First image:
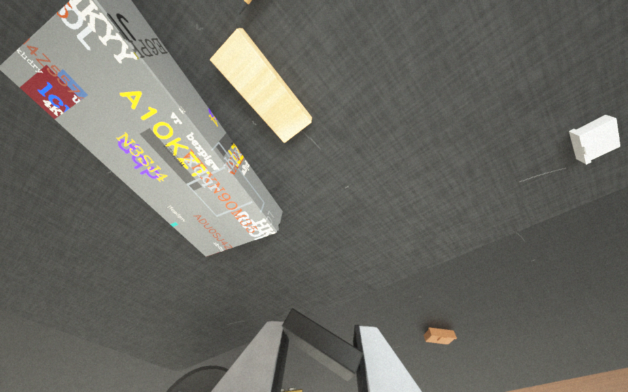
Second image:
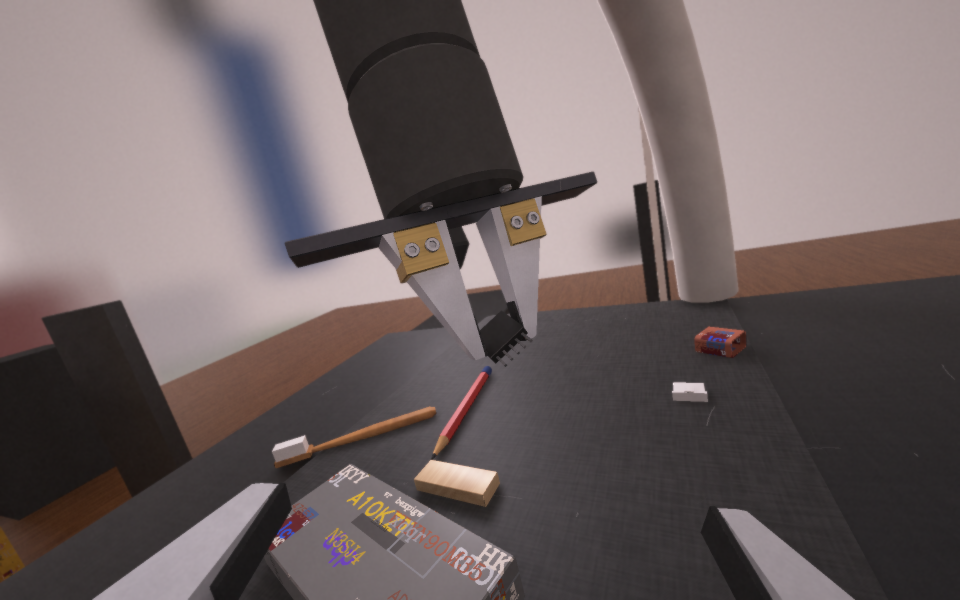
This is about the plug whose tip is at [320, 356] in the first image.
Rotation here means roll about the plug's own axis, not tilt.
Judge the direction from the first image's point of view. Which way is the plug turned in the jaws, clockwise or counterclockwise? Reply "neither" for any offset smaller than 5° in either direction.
Clockwise
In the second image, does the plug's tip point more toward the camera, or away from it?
Toward
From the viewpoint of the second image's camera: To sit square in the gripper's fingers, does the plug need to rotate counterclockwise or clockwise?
Clockwise
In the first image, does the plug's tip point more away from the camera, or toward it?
Away
